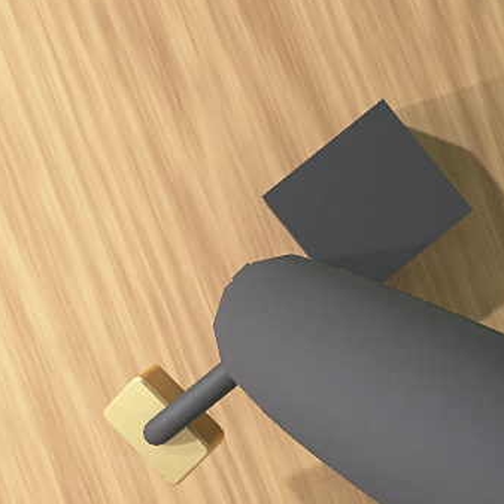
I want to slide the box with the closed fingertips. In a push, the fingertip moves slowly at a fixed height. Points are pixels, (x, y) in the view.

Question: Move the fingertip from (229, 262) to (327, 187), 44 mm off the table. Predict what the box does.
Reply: It slides, and turns clockwise by about 20° (seen from above).
